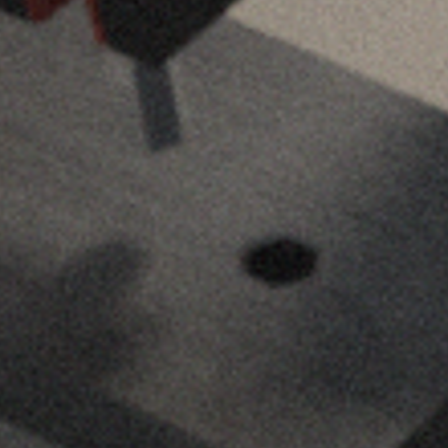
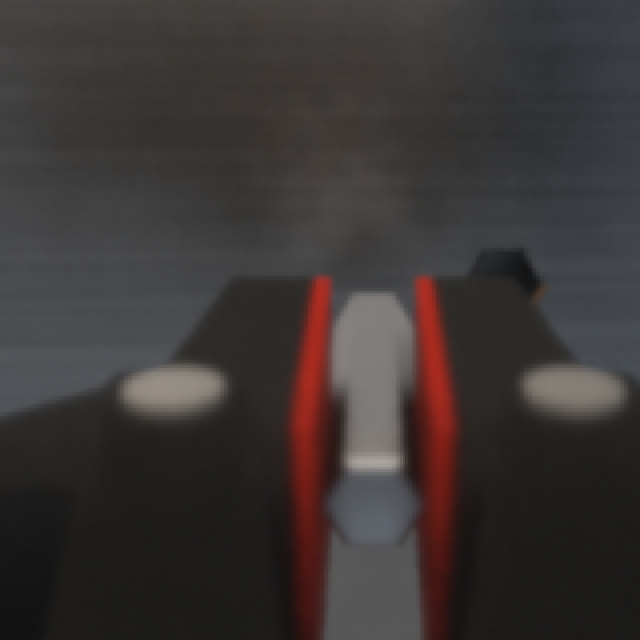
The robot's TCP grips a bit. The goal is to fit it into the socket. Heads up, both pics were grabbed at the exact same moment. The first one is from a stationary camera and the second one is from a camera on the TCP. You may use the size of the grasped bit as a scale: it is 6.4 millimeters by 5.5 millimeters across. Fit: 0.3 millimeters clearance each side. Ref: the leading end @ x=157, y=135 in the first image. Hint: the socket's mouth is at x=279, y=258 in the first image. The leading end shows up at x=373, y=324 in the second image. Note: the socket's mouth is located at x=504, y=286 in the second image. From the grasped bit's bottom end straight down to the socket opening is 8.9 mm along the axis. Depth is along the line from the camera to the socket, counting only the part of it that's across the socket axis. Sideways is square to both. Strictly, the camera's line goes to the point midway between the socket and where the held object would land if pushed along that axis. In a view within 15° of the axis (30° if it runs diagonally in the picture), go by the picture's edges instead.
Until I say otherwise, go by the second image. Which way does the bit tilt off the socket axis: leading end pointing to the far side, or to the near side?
Far side

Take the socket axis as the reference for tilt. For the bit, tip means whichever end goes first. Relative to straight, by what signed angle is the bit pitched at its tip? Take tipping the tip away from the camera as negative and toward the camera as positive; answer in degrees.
-2.0°

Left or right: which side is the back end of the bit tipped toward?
Left

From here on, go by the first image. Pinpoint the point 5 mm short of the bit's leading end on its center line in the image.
x=147, y=90

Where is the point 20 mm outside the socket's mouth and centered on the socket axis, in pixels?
x=260, y=87

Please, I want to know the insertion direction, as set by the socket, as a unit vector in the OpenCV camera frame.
[-0.07, 0.66, 0.75]

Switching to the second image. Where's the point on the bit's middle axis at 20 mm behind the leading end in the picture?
x=373, y=424

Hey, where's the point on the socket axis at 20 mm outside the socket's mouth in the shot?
x=553, y=369

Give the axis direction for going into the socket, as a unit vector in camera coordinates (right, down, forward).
[-0.08, -0.29, 0.95]

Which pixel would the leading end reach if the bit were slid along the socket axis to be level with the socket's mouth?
x=365, y=290

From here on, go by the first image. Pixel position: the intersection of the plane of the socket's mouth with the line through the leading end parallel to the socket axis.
x=167, y=209

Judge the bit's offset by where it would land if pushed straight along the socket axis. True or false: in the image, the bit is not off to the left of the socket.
False

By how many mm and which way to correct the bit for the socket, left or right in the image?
9 mm right
